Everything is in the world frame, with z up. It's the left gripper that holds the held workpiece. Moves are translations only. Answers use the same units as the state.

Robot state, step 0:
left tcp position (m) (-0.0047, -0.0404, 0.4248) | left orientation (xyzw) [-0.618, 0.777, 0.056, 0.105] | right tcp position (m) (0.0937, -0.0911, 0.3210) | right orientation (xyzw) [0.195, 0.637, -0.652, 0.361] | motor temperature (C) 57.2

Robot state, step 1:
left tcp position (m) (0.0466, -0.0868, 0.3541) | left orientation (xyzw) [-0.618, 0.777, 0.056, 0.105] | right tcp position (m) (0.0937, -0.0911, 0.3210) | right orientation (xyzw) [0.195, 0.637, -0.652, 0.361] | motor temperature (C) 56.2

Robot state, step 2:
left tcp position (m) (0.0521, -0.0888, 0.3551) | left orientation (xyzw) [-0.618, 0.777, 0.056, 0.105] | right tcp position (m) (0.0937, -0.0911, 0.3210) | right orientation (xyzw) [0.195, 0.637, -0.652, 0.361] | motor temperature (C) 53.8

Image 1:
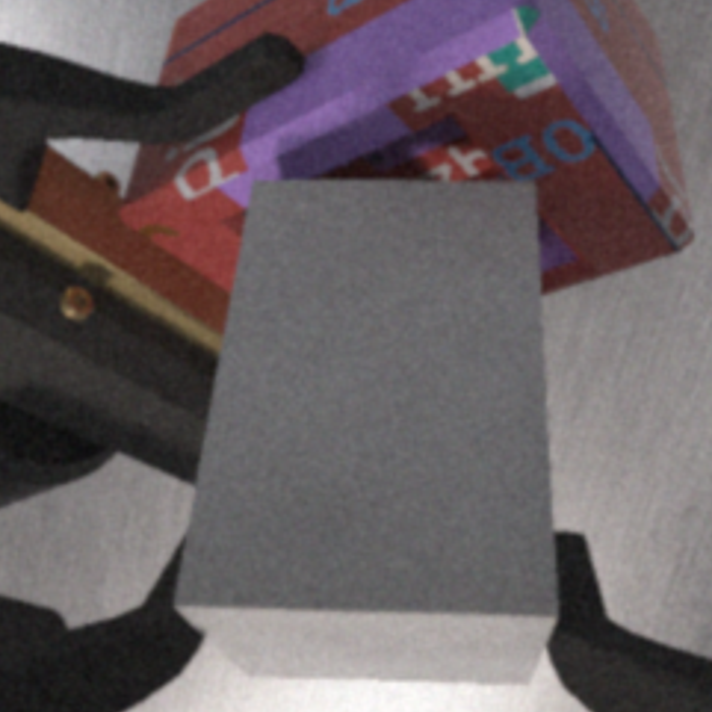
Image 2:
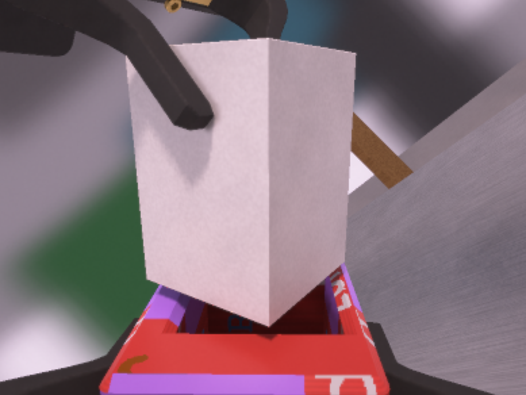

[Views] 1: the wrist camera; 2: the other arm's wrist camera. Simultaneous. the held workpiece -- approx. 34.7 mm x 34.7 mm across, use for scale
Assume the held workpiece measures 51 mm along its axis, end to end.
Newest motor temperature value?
53.8 C
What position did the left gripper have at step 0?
(-0.0047, -0.0404, 0.4248)
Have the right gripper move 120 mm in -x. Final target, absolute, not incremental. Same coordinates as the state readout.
(-0.0263, -0.0911, 0.3210)
